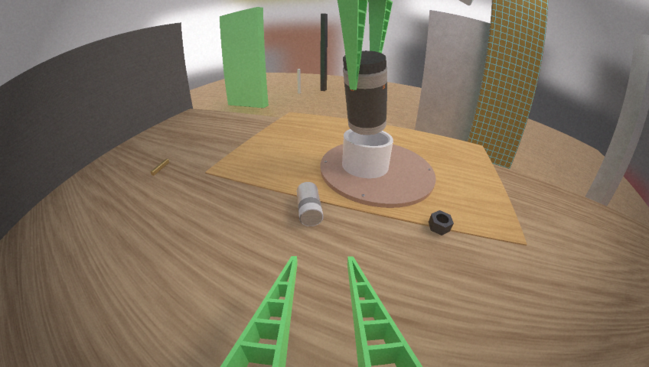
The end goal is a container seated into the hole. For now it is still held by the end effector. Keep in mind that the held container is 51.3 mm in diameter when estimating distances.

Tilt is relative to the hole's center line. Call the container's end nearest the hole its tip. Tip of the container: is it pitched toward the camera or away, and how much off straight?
Away, 16°

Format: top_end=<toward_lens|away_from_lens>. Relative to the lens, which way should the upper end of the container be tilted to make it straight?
top_end=away_from_lens

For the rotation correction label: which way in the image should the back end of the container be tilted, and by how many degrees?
Right, 5°

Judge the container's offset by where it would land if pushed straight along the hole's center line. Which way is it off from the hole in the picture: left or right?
Left
